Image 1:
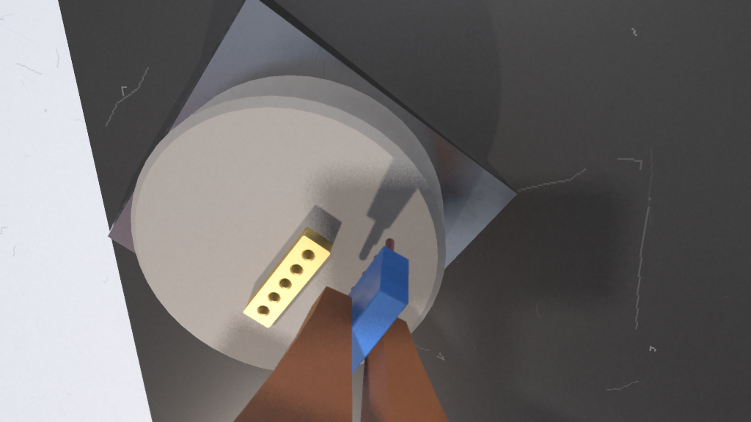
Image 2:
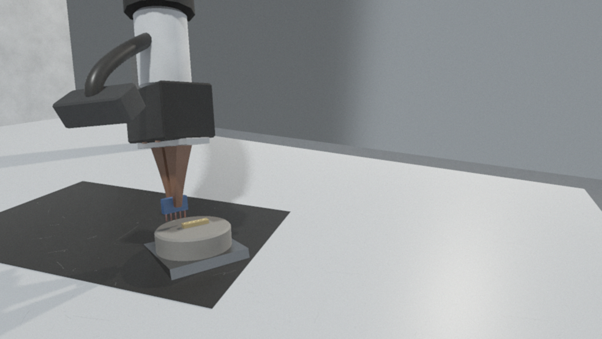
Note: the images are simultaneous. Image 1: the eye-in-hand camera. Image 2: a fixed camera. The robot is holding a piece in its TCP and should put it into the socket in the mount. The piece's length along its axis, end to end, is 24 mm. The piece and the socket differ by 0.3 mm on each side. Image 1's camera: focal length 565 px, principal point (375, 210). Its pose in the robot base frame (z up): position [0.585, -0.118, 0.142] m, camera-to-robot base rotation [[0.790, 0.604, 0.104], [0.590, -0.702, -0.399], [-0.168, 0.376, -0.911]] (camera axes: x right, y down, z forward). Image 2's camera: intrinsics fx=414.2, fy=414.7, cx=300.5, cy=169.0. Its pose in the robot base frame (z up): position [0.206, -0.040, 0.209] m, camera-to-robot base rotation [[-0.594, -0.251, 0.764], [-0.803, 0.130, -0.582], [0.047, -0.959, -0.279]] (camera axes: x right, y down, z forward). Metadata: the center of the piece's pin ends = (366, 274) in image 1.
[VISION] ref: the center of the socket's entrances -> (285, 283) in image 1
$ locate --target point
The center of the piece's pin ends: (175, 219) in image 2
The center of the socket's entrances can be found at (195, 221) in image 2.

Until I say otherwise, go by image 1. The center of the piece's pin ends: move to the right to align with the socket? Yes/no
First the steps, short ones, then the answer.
Leading end at (366, 274), socket at (285, 283)
Gap along the axis ≈ 2.5 mm
Pushed straight in, it lands at (367, 268)
Its miss has a component of 74.8 px to the right
Scale that way ≈ 4.26 px/mm
Offset = 74.8 / 4.26 = 17.6 mm
=> No
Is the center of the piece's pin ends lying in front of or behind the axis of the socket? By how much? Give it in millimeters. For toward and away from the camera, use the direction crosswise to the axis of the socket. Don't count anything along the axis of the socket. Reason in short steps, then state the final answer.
Image 1: leading end at (366, 274), socket at (285, 283)
Image 2: leading end at (175, 219), socket at (195, 221)
Let g be the gap along the axis, d the offset away from image 1's camera, and s the offset to the right in image 1
s ≈ 17.6 mm
In image 1 it looks -8.4 mm out along the axis: 0.59 g + 0.8 d - 0.09 s = -8.4
In image 2 it looks 4.2 mm out along the axis: 0.95 g + 0.2 d + 0.22 s = 4.2
Solving: g = 2.5 mm, d = -10.4 mm
=> 10.4 mm in front
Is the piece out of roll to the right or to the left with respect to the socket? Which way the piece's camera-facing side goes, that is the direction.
Left
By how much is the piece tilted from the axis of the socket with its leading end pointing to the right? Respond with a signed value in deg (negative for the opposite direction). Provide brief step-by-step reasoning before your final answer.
Leading end at (366, 274)
20 mm back along its center line: (359, 331)
If it were straight, that would be at (357, 329)
The difference has a component of 2.3 px to the right
At about 5.08 px/mm, that's 2.3 / 5.08 = 0.5 mm
Its back end leans asin(0.5 / 20) = 1° that way, so its leading end points to the left
=> -1
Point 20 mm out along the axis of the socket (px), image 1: (263, 337)
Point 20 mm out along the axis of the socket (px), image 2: (193, 203)
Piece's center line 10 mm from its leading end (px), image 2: (175, 210)
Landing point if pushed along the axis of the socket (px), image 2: (176, 221)
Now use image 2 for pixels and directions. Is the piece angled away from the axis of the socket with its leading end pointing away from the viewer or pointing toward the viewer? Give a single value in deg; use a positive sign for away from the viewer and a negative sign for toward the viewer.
-1
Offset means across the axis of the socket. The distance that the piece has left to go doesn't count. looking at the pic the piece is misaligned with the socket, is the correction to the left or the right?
to the right
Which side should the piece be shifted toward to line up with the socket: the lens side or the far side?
the lens side
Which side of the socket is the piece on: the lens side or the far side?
the far side
